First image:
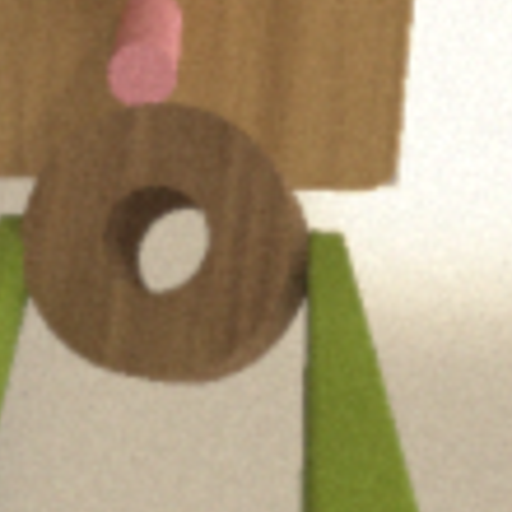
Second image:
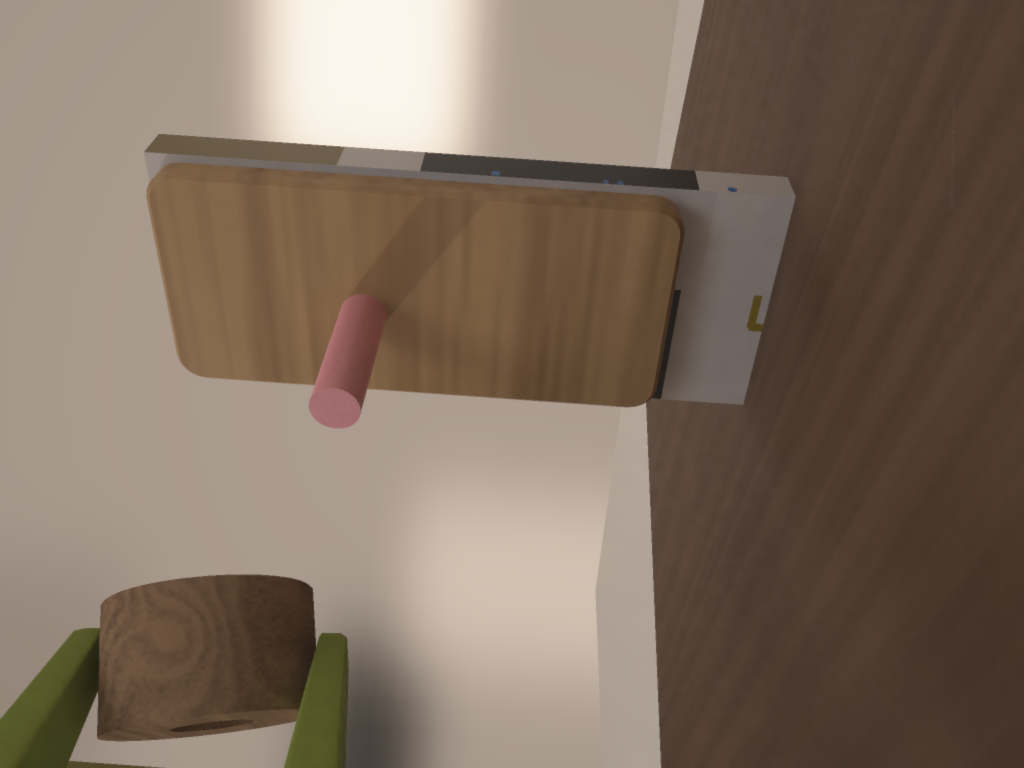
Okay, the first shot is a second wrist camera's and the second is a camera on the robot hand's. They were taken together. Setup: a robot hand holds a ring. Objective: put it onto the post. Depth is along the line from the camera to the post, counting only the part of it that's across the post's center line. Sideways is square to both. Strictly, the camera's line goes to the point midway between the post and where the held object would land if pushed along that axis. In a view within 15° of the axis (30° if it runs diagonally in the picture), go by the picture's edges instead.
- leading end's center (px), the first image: [187, 257]
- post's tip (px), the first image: [142, 75]
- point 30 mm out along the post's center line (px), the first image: [131, 144]
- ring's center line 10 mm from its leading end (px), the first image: [169, 246]
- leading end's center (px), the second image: [210, 598]
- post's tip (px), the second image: [334, 408]
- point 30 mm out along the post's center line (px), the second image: [299, 524]
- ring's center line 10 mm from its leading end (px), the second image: [211, 670]
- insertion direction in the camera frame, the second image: [0.05, -0.61, 0.79]
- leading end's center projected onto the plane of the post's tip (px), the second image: [291, 380]
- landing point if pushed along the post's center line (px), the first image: [193, 117]

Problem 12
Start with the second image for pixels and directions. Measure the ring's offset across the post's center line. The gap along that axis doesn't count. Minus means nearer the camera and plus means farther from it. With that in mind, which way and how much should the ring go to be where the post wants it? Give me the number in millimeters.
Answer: +3.3 mm

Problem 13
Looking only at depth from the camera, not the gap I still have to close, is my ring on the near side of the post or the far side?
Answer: It's on the near side.

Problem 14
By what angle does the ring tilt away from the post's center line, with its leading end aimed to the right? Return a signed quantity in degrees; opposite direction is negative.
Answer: -20

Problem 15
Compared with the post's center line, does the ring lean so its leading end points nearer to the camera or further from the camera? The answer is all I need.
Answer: nearer

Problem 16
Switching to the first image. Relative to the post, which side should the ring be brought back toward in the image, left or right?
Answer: Left

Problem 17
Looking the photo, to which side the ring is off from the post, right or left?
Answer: Right

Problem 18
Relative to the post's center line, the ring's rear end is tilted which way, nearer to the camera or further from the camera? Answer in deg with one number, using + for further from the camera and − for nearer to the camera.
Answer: -29
